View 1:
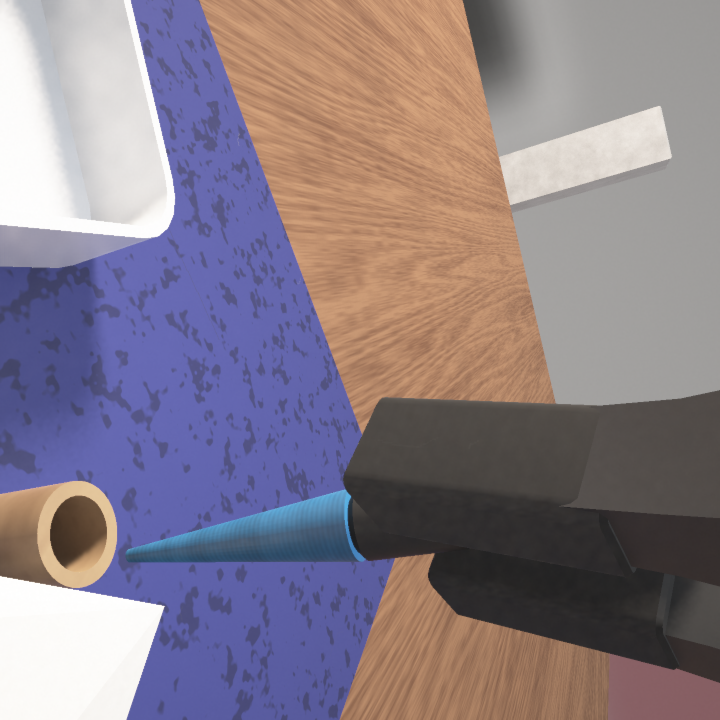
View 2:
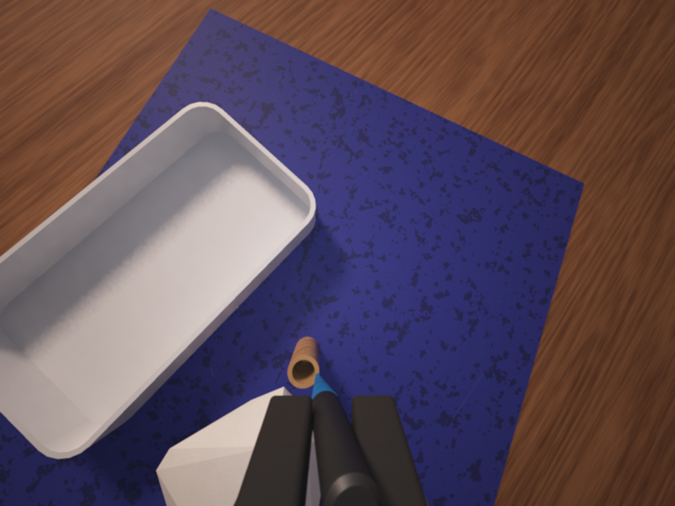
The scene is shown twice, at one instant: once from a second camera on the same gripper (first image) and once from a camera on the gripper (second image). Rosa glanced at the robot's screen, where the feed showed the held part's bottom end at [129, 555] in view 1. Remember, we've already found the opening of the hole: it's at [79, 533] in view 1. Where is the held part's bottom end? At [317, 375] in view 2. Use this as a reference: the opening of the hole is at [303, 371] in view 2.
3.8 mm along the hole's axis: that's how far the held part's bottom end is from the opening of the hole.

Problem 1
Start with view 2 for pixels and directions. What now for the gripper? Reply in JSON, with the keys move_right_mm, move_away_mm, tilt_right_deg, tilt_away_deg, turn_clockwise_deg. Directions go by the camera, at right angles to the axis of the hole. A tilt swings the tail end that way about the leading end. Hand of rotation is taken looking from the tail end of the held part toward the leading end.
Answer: {"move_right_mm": -5.9, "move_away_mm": -0.1, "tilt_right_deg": -4, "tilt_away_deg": 4, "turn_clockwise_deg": 0}
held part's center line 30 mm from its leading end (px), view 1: [342, 526]
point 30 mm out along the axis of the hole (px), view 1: [281, 505]
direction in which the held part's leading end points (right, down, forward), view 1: [-0.93, 0.20, 0.30]
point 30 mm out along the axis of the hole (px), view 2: [298, 403]
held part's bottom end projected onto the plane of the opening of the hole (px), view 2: [317, 372]
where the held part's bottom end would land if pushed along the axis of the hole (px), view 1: [107, 558]
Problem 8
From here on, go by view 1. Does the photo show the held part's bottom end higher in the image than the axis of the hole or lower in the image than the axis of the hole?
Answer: lower
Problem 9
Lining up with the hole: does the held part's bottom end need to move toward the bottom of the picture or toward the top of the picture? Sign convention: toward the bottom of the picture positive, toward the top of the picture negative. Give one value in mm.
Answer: -3.6
